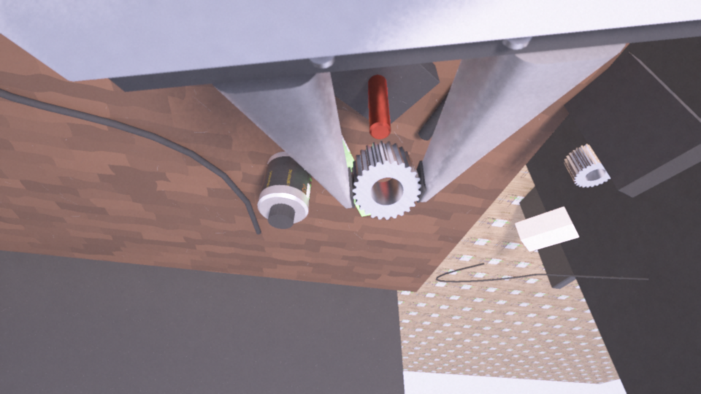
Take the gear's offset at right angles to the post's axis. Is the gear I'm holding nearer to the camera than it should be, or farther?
It's farther than it should be.

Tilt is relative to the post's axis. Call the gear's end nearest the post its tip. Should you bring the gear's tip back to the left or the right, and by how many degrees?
The right, 5°

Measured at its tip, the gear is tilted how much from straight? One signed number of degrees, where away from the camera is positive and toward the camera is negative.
+18°

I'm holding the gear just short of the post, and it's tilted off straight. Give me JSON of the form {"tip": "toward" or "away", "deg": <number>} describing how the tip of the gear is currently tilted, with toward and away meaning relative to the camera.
{"tip": "away", "deg": 18}

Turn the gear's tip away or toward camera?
toward
